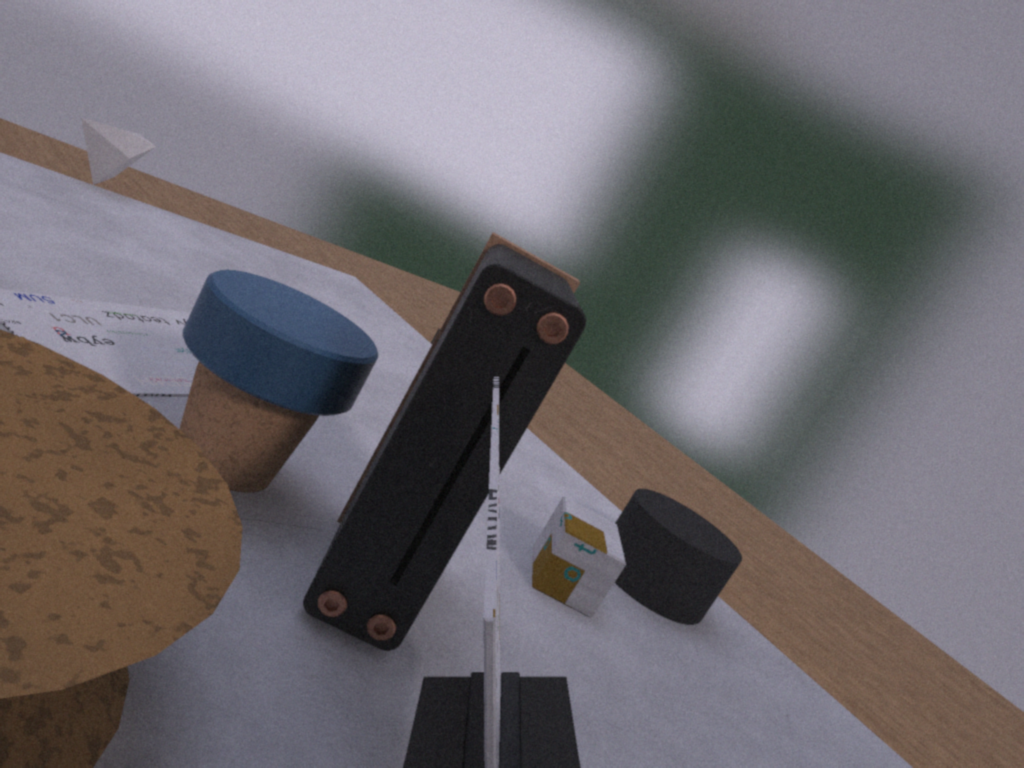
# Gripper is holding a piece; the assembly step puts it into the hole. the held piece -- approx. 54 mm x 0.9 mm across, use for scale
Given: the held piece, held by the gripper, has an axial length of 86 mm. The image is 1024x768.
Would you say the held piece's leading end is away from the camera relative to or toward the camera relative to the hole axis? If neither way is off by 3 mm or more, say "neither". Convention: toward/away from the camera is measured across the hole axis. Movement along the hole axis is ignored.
away

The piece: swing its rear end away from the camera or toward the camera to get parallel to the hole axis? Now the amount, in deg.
away, 1 degree

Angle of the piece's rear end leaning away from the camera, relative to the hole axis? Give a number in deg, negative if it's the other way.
-1

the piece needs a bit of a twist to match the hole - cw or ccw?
cw

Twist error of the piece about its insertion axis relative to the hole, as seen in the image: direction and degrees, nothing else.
counterclockwise 29°
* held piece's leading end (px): (497, 520)
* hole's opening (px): (457, 470)
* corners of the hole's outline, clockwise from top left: (520, 349), (528, 353), (397, 582), (390, 579)
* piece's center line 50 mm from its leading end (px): (494, 672)
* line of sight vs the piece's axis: 22 degrees
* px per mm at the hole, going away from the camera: 4.9
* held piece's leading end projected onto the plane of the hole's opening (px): (497, 501)
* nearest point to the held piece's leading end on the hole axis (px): (454, 486)
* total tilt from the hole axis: 2 degrees
